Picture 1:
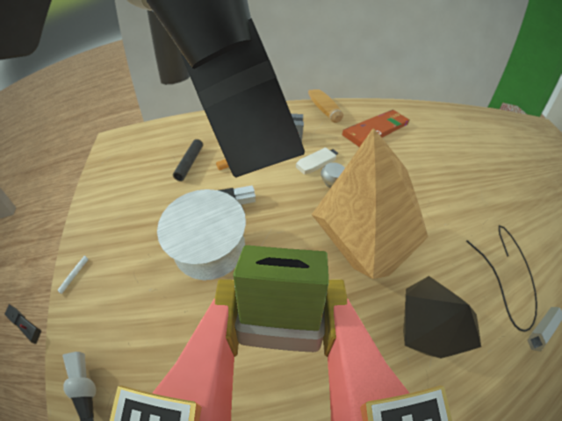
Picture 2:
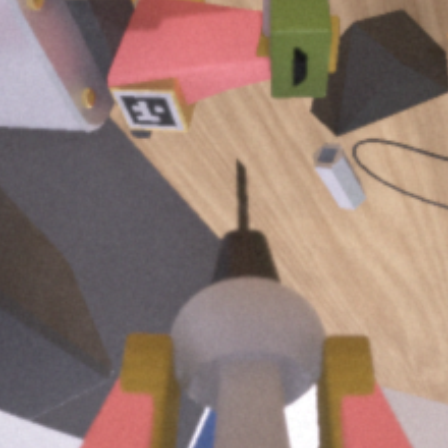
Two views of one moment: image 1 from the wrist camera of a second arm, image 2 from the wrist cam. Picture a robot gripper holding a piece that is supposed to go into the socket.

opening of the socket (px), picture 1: (282, 262)
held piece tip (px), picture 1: (269, 164)
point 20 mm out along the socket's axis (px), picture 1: (285, 180)
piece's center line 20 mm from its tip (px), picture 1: (216, 35)
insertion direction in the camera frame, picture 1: [-0.02, 0.88, 0.48]
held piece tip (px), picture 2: (241, 182)
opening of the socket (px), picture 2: (299, 67)
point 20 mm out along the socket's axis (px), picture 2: (304, 152)
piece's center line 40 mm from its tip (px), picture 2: (249, 377)
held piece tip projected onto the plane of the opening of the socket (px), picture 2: (243, 63)
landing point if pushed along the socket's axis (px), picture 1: (270, 298)
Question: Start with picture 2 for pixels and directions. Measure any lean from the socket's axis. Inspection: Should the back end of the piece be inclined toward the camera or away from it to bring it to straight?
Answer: The back end should be inclined 22° away from the camera.
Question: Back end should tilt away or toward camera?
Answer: away
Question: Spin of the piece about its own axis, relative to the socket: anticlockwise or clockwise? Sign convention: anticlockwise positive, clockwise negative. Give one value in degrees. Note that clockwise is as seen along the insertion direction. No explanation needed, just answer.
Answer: -2
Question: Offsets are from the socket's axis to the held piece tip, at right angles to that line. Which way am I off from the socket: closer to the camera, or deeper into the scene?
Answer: Closer to the camera.
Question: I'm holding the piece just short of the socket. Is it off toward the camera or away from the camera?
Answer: It's off toward the camera.
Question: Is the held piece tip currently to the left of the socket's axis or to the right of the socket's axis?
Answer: left
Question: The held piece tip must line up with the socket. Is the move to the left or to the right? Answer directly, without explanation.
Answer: right
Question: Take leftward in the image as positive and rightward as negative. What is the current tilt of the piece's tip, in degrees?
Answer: 3°
